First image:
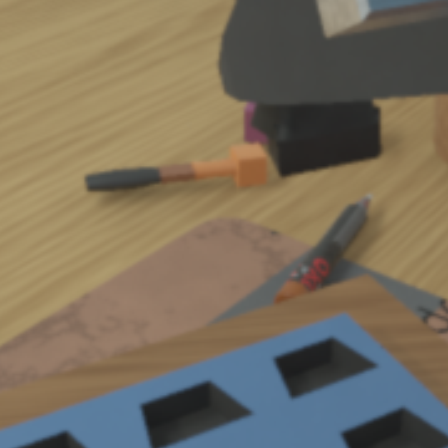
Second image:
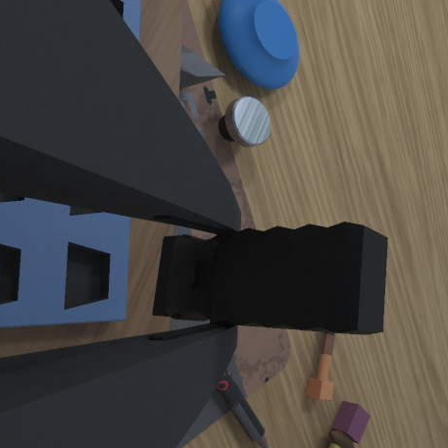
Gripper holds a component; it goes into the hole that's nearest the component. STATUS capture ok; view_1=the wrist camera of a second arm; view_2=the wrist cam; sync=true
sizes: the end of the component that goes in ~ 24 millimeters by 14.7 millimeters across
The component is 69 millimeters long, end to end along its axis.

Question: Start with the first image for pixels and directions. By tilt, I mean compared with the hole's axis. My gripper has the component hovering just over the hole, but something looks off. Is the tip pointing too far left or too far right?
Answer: Too far right.
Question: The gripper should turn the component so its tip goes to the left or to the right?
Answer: So the tip goes to the left.
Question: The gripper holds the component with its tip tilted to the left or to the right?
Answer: The tip is tilted to the right.
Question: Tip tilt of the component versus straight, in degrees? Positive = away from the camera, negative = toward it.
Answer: -8°
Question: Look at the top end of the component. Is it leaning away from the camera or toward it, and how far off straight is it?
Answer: Away from the camera, 8 degrees
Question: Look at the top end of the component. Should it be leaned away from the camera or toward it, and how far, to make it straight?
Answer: Toward the camera, 8 degrees
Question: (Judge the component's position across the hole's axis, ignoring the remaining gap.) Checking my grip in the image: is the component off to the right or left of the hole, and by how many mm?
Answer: Left, 3 mm
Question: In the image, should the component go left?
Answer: No
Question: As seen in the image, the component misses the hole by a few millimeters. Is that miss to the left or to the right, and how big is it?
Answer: To the left, 3 mm
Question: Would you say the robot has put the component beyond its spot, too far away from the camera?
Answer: Yes
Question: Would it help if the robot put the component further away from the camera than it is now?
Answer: No
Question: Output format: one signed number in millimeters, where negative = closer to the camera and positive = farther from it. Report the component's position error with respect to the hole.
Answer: 5
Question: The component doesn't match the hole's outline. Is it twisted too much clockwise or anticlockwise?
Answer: clockwise
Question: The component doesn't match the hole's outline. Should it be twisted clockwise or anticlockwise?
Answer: anticlockwise
